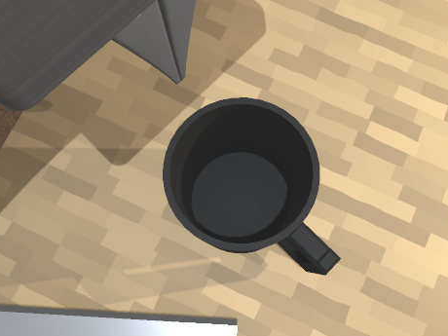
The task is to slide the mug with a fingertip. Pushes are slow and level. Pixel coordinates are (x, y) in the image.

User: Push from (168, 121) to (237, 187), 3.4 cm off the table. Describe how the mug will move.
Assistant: It slides along with almost no turn.
